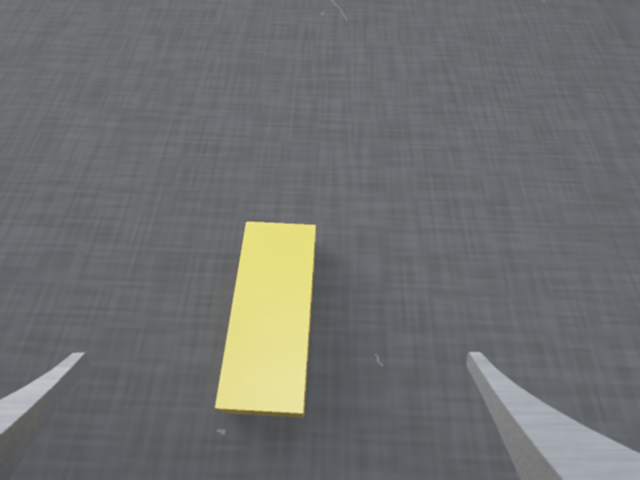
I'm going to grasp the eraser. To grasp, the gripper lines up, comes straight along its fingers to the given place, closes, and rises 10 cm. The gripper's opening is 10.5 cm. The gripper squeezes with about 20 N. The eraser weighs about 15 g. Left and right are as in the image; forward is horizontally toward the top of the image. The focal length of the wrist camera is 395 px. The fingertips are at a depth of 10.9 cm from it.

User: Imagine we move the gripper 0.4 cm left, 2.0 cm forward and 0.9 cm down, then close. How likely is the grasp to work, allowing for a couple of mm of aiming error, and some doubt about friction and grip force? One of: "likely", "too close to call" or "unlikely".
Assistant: likely

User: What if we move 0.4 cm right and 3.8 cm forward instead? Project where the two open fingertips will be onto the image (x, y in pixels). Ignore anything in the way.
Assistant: [133, 237] and [456, 237]

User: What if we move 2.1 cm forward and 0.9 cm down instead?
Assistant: [121, 297] and [445, 297]
